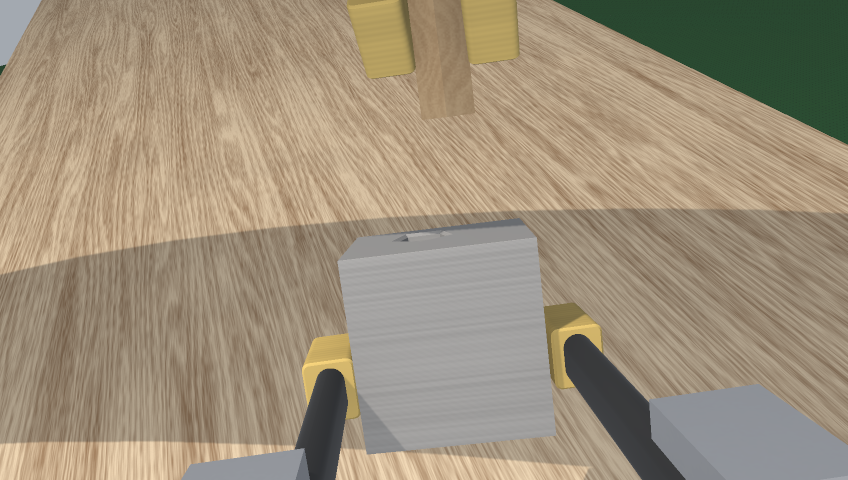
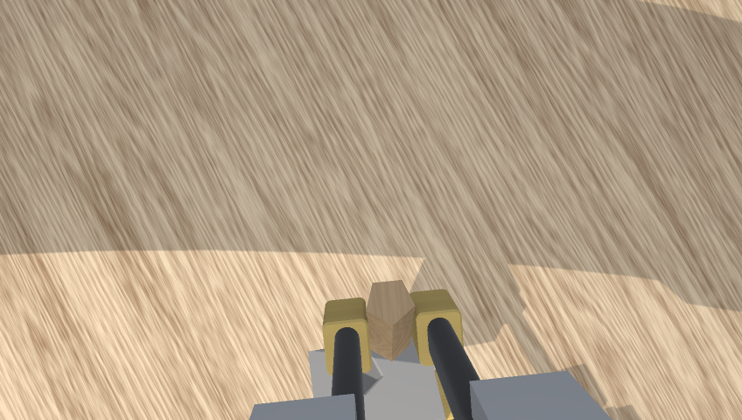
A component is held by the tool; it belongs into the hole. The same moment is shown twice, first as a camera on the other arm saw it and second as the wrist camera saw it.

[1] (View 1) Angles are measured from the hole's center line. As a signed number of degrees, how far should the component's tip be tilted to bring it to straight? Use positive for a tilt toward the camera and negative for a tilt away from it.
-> +2°

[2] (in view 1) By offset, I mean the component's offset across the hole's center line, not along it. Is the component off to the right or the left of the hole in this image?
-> The right

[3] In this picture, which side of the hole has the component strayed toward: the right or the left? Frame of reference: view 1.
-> It has strayed toward the right.
